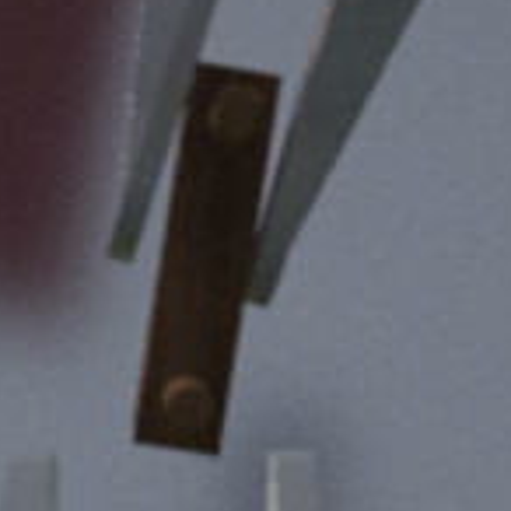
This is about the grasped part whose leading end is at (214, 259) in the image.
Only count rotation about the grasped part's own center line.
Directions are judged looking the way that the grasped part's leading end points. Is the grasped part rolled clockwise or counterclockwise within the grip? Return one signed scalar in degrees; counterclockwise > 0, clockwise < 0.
-9
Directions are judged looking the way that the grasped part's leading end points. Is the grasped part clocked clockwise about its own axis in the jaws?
Yes
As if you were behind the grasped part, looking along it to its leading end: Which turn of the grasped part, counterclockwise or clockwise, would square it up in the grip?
Counterclockwise
